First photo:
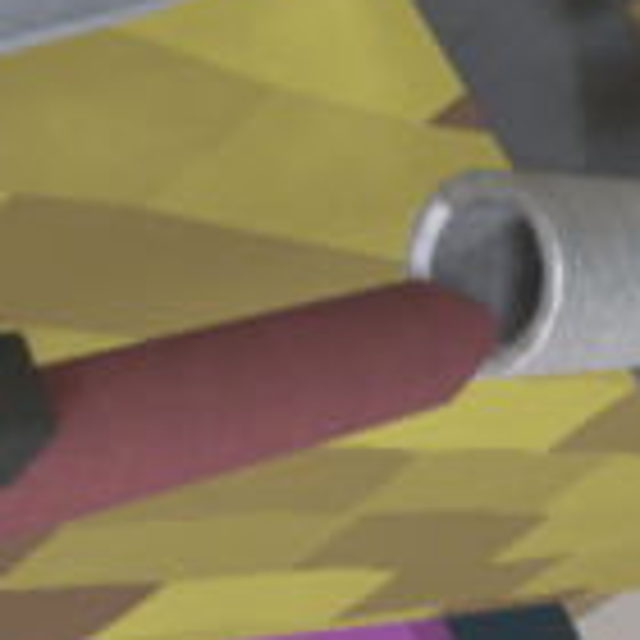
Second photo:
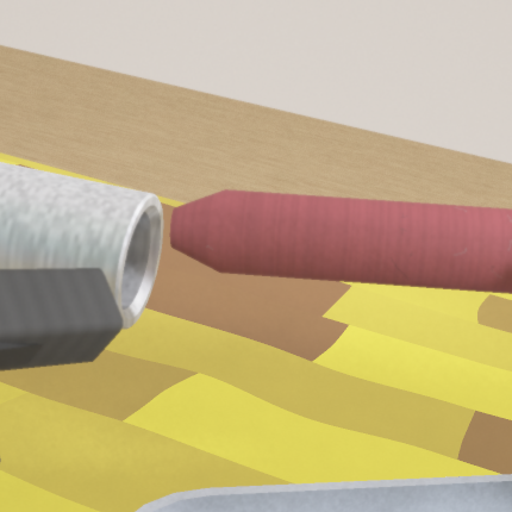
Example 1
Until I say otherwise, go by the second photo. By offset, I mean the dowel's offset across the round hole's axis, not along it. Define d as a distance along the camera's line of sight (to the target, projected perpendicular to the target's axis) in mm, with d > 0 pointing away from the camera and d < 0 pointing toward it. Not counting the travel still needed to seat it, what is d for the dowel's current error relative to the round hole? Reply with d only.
-2

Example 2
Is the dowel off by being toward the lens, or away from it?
Toward the lens, 2 mm.

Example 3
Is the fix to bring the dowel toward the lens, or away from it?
Away from the lens, 2 mm.

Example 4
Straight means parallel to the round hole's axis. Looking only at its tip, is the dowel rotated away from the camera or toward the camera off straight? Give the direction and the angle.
Toward the camera, 4°

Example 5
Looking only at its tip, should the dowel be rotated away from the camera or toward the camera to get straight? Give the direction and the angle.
Away from the camera, 4°

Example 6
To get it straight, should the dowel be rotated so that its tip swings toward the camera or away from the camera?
Away from the camera

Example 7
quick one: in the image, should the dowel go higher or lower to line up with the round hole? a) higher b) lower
b

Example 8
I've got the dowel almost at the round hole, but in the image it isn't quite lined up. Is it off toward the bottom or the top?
top

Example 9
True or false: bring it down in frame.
True

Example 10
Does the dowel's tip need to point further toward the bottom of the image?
No

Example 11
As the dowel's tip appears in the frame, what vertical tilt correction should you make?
Tip tilted up

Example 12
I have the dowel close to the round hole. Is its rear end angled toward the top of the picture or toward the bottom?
Top
